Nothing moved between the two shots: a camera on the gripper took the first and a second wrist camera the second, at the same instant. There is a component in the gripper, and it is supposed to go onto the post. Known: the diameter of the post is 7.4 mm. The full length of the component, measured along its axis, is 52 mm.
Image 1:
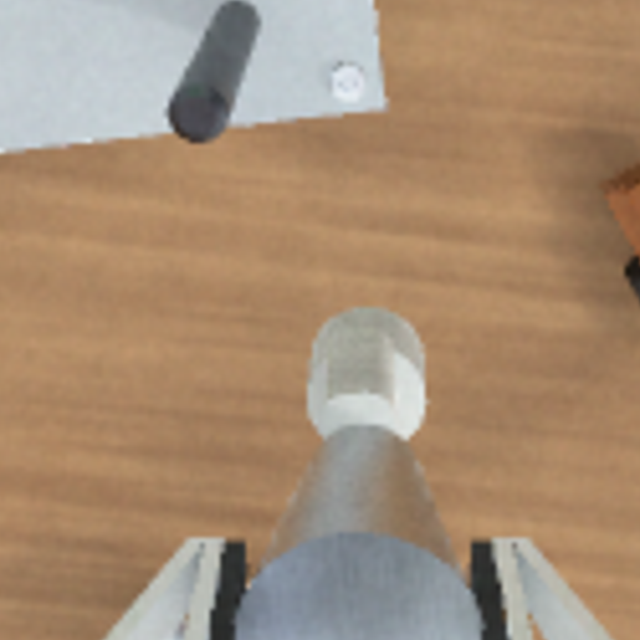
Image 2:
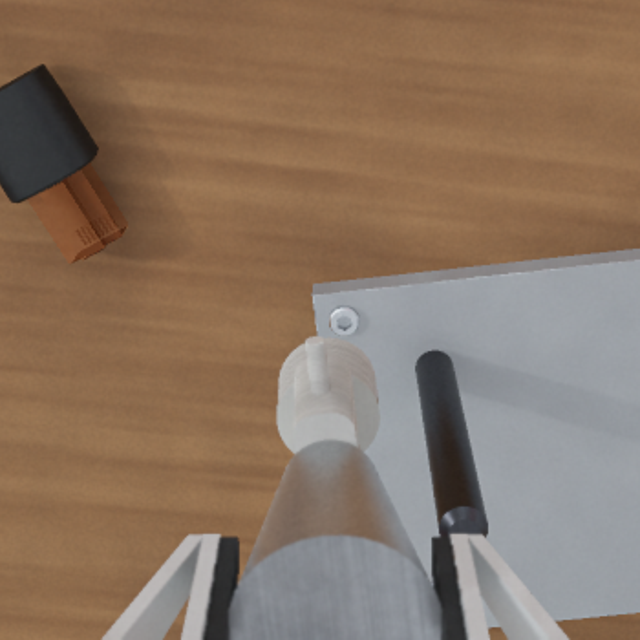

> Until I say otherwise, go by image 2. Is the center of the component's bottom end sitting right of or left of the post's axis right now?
left
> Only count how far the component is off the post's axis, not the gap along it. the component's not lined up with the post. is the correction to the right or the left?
to the right
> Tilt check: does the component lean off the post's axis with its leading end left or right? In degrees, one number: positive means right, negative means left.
-1
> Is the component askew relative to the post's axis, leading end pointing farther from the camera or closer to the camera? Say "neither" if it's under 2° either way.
neither
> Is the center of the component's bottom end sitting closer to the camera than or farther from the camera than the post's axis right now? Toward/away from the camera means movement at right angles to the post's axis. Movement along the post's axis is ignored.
closer
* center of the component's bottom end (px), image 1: (367, 357)
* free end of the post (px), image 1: (196, 116)
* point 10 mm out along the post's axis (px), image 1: (186, 141)
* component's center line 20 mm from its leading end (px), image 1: (364, 444)
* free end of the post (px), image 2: (464, 533)
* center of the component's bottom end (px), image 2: (327, 381)
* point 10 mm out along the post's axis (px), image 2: (472, 576)
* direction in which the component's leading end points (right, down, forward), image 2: [-0.02, -0.23, 0.97]
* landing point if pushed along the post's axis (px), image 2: (327, 360)
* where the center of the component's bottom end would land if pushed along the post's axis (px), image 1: (367, 334)
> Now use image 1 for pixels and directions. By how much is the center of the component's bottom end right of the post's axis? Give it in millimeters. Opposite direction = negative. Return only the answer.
24.1
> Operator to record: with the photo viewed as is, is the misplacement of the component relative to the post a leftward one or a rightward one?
Rightward
